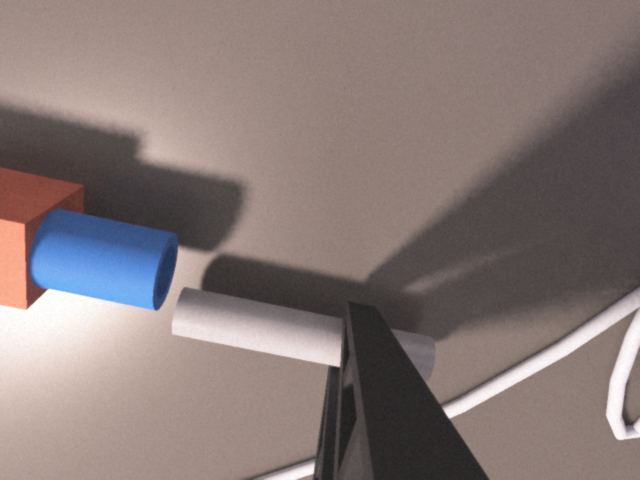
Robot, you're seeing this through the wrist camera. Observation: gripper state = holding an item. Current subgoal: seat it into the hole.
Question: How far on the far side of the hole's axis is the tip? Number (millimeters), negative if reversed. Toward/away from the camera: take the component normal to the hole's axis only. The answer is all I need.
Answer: 10.6

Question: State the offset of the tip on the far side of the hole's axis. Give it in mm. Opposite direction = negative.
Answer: 10.6

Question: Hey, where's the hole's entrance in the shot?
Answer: (166, 271)

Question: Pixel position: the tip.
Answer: (179, 310)

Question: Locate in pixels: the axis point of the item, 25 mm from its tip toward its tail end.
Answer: (283, 331)

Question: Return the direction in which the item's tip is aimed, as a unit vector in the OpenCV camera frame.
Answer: [-0.98, -0.21, -0.07]

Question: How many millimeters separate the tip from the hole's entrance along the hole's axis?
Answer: 2.8 mm

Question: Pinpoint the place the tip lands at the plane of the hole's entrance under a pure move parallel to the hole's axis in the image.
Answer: (167, 307)

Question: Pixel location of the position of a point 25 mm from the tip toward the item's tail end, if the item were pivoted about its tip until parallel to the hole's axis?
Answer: (283, 331)

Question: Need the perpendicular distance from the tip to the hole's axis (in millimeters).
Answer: 13.1
